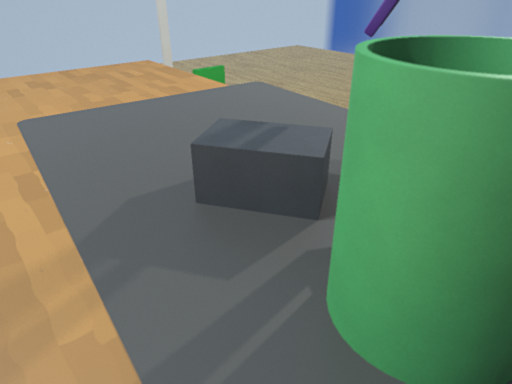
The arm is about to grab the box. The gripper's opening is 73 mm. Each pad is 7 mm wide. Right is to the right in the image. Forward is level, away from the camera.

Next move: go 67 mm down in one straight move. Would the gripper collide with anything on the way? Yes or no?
No
